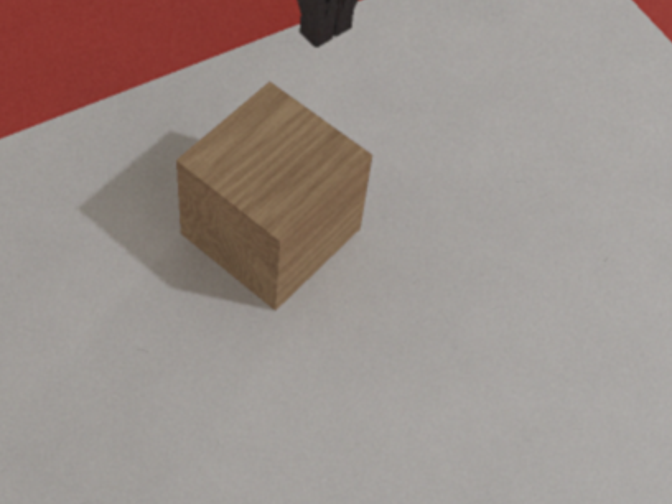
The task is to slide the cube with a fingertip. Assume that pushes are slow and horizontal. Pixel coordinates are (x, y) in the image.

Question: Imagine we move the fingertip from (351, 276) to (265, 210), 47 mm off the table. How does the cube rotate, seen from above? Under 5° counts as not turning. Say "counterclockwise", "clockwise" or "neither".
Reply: clockwise
